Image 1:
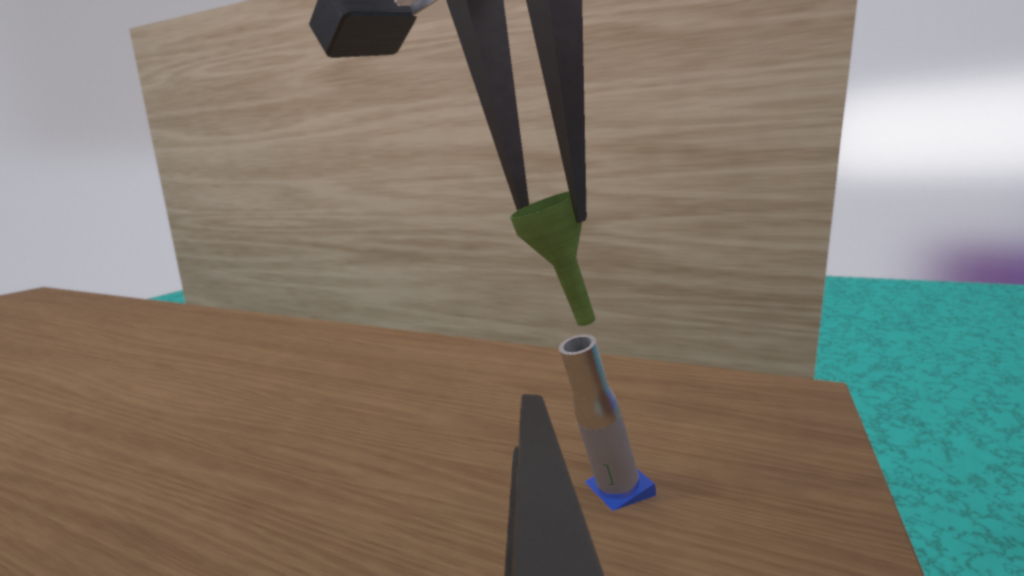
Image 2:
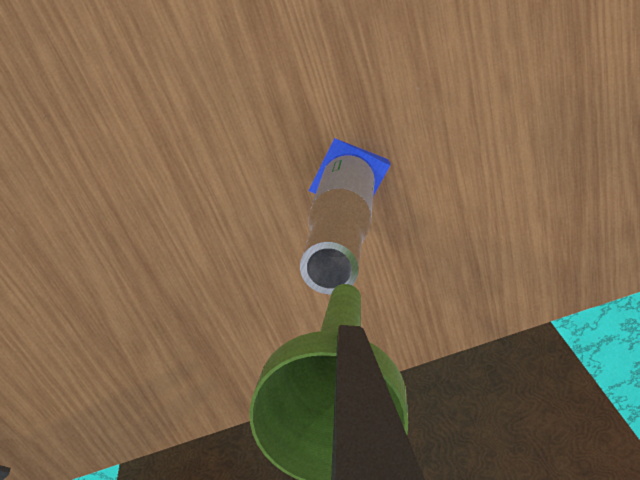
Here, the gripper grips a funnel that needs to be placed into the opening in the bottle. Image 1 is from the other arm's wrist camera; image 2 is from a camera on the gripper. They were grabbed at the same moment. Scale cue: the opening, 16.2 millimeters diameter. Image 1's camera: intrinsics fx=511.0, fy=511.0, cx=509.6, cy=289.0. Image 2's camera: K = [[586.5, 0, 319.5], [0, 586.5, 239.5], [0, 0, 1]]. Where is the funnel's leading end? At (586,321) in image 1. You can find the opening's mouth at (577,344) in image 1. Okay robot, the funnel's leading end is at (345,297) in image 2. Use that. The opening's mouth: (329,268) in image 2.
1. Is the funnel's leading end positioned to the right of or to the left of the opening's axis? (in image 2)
right
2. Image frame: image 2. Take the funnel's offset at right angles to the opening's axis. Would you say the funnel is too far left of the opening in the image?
No
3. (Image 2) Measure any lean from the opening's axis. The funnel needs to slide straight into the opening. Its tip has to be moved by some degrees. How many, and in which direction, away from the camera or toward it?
5 degrees, toward the camera.
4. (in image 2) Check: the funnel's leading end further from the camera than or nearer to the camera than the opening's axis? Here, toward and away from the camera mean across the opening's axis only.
further
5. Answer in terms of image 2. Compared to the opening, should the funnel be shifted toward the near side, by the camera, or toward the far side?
Toward the near side, 4 mm.
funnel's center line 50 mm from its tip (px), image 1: (556,238)
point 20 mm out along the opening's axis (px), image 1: (567,313)
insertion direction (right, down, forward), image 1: [0.30, 0.89, 0.34]
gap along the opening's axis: 11 mm
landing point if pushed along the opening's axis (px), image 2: (348,282)
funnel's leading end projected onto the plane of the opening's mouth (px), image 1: (591,338)
